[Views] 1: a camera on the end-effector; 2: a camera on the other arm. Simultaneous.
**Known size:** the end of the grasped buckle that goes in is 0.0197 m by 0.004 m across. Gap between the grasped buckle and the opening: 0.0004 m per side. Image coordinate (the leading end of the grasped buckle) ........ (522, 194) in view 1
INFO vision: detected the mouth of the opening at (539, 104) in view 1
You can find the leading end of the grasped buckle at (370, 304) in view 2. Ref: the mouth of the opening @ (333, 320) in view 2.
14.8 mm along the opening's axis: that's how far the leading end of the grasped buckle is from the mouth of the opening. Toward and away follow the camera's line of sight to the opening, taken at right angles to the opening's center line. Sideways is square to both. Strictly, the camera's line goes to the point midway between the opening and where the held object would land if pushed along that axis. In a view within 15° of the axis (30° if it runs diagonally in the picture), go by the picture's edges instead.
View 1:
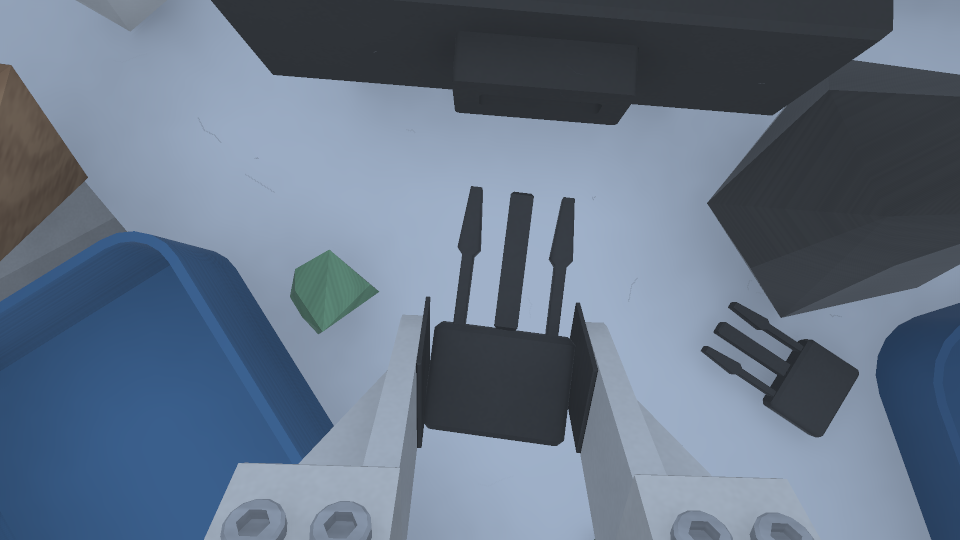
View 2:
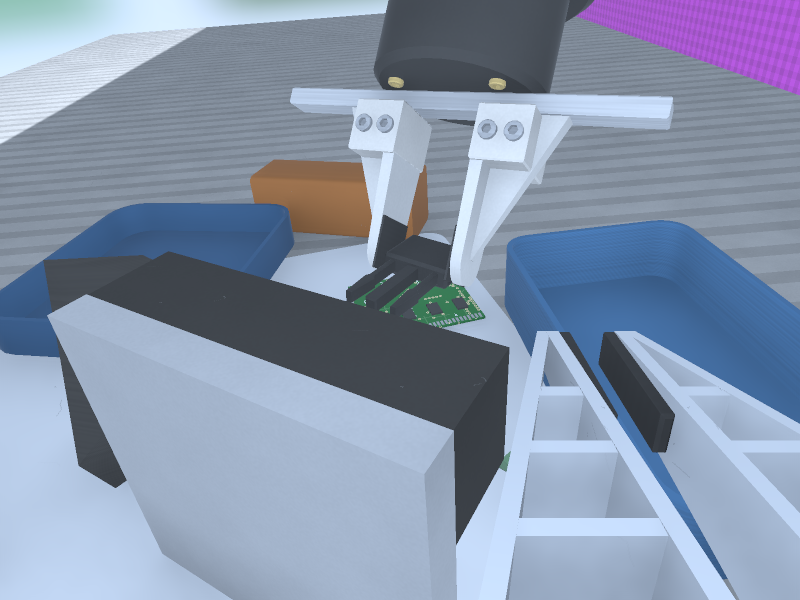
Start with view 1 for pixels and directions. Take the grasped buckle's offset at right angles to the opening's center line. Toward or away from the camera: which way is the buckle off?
Away from the camera
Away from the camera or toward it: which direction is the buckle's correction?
Toward the camera.
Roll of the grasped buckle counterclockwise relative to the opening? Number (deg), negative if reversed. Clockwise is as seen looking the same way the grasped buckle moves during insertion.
3
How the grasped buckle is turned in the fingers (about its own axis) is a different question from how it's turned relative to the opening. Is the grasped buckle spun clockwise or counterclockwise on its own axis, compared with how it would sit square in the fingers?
Counterclockwise
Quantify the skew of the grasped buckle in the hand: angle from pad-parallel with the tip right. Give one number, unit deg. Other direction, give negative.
5
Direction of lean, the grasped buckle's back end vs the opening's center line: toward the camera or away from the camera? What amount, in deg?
Away, 2°
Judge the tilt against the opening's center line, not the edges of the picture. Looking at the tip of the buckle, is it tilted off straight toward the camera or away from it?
Toward
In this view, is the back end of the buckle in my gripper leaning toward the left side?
Yes
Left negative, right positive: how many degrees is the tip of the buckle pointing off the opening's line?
3°
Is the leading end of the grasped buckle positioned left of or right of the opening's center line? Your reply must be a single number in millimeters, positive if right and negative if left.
-1.9
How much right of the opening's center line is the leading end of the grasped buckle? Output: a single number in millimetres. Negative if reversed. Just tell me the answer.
-1.9
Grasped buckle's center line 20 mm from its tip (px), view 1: (507, 309)
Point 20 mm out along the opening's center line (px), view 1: (531, 221)
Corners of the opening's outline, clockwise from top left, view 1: (479, 93), (603, 104), (597, 114), (479, 105)
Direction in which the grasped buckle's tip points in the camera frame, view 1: [0.13, -0.99, 0.05]
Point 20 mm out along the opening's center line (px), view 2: (374, 285)
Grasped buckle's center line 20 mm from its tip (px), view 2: (407, 275)
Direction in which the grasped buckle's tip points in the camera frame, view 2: [-0.55, 0.44, -0.70]
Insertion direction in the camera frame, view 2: [-0.51, 0.49, -0.71]
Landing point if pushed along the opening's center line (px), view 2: (340, 331)
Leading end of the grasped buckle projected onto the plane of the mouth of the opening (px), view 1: (528, 111)
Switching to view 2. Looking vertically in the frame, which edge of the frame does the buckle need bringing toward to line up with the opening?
The top edge
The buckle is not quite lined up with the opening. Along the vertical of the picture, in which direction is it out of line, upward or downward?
Downward
